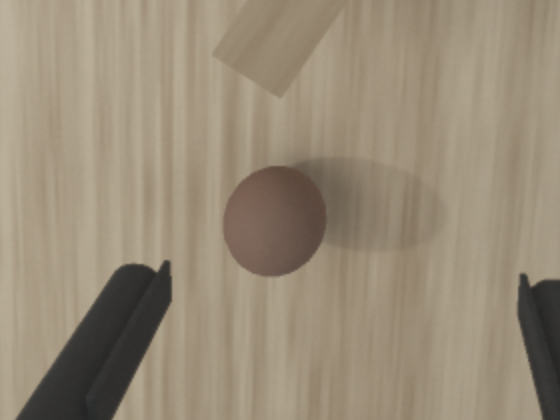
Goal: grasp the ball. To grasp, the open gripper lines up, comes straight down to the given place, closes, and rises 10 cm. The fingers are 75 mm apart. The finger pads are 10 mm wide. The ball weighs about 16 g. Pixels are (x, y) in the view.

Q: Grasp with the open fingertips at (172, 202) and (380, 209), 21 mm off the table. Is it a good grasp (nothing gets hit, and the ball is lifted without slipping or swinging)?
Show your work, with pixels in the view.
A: Way in: clear.
The fingers overlap it by 16 mm from their tips.
Width at the pads: 35 mm
Once gripped, the pads press on it about 15° from head-on.
Weight: about 16 g
Center of mass: (275, 219), 7 mm horizontally from the middle of where it's gripped
The pads can hold that.
Answer: Yes
